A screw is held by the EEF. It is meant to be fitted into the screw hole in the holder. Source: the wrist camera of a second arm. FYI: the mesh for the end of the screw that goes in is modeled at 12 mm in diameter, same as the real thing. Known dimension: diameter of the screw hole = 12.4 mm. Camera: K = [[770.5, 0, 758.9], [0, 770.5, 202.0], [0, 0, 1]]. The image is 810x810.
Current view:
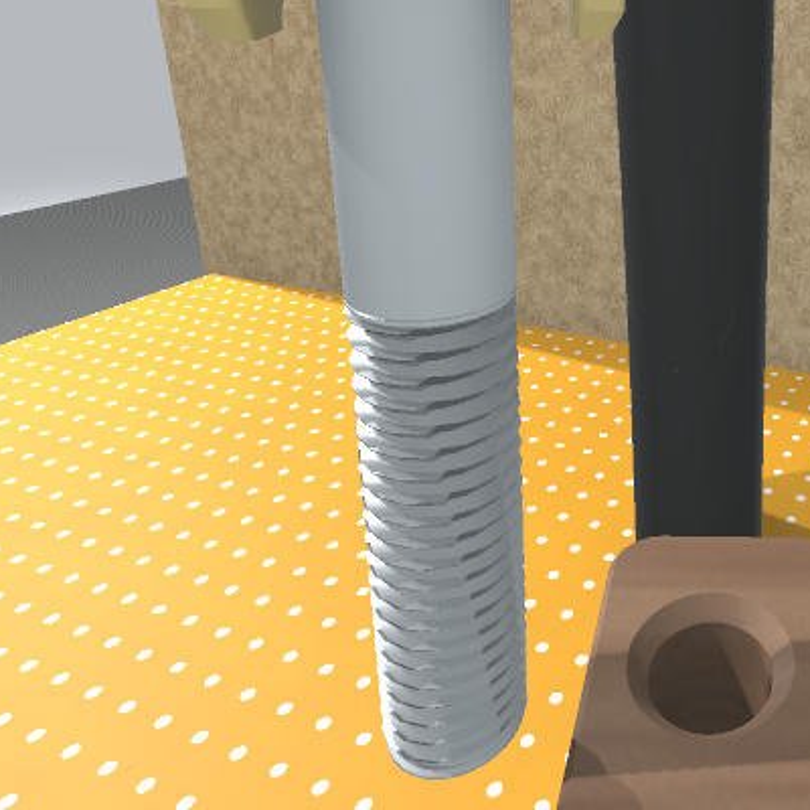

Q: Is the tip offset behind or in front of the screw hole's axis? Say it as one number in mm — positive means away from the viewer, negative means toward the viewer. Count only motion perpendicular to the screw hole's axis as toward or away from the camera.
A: -1
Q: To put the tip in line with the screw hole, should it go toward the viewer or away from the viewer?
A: Away
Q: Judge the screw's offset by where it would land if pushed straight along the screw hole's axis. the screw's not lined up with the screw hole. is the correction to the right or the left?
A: to the right
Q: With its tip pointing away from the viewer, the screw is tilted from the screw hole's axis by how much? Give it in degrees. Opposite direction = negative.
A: -0.5
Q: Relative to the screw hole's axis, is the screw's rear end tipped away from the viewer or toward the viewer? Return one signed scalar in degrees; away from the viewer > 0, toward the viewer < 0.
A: 0.5
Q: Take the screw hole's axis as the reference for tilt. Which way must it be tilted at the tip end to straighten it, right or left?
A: right
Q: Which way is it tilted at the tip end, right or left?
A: left
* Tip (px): (458, 717)
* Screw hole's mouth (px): (711, 658)
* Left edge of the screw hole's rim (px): (647, 670)
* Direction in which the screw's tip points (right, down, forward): [-0.07, 0.95, 0.29]
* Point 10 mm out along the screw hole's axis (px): (712, 577)
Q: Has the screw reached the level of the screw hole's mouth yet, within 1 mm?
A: Yes
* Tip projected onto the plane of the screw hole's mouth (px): (458, 720)
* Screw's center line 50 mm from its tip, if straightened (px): (394, 177)
